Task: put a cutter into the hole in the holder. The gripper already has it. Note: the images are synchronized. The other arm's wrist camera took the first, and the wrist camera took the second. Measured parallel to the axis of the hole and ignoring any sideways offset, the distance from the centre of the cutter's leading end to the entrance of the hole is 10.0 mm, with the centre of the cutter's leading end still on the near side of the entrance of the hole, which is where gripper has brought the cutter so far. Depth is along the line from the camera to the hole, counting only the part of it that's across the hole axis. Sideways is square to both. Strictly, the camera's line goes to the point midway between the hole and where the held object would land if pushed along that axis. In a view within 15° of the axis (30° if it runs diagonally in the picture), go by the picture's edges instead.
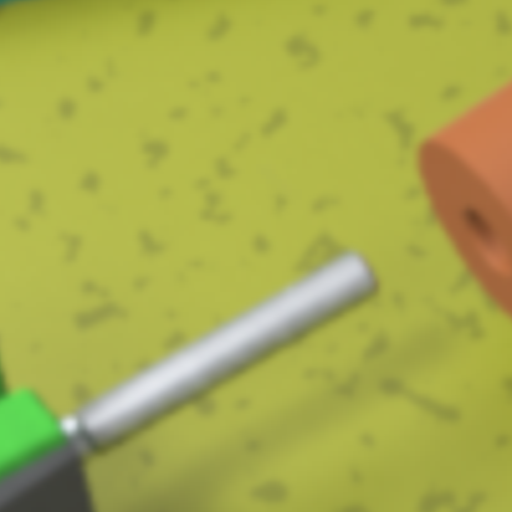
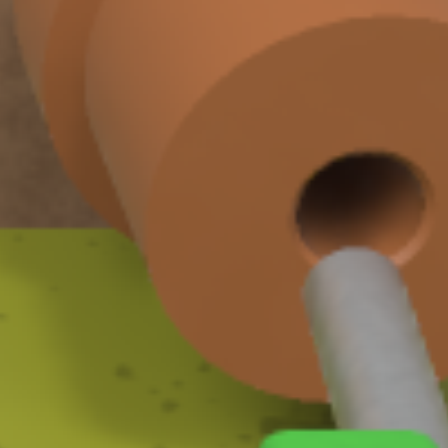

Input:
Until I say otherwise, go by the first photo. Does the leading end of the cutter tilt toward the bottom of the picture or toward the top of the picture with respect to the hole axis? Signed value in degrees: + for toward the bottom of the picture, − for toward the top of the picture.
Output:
4
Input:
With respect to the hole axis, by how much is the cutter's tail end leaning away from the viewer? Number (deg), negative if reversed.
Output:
4
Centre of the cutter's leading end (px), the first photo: [368, 271]
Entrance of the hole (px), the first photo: [487, 241]
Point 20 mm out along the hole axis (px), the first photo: [297, 373]
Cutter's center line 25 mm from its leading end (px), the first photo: [108, 421]
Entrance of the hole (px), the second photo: [362, 214]
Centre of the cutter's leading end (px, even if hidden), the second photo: [351, 287]
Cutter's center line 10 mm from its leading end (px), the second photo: [389, 411]
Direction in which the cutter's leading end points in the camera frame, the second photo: [0.10, -0.44, 0.89]
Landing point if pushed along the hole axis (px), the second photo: [296, 180]
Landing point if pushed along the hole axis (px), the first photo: [462, 206]
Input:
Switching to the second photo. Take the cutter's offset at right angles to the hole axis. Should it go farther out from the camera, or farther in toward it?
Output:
Farther out from the camera, 3.0 mm.
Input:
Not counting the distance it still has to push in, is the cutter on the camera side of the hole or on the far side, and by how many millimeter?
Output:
On the camera side, 3.0 mm.
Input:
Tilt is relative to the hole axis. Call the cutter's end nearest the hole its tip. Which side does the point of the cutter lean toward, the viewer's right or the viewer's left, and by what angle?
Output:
The viewer's right, 5°
